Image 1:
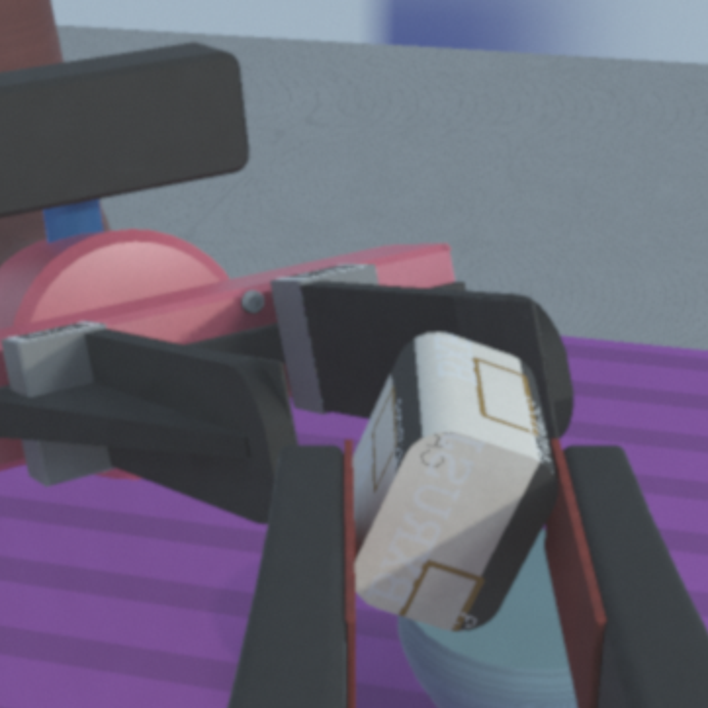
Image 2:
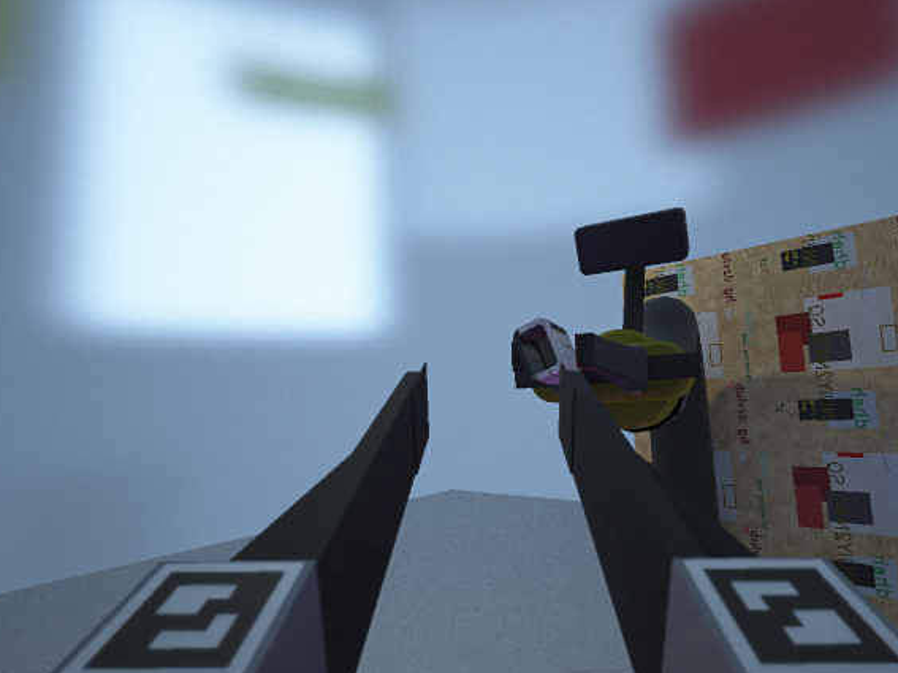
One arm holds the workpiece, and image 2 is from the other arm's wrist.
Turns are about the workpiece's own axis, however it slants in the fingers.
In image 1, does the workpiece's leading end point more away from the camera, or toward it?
away
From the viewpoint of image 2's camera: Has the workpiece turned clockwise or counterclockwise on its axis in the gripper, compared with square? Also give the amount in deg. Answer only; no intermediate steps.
counterclockwise, 20.9°
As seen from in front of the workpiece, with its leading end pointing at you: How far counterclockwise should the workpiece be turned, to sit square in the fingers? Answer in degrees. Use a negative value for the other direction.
-20.9
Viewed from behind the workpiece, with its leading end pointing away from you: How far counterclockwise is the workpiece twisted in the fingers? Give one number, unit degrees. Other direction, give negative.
-20.9
